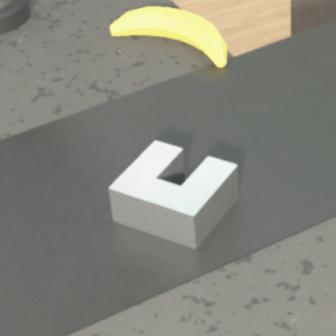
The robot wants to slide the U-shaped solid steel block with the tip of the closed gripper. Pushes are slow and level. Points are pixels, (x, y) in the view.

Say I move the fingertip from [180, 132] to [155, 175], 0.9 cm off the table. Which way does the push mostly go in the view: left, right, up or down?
down

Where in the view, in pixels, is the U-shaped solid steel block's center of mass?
[172, 195]

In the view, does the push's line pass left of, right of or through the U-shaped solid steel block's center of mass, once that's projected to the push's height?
Left of it

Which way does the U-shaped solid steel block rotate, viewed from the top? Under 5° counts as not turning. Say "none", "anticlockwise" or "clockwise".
anticlockwise
